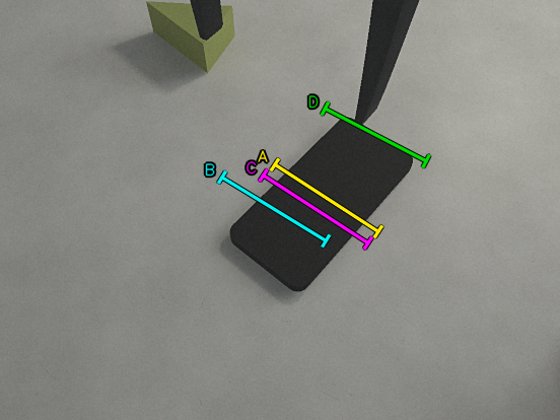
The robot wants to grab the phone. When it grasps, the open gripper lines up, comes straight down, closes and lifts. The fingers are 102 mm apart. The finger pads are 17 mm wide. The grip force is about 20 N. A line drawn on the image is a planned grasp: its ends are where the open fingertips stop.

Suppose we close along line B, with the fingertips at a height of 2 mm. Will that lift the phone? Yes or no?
No
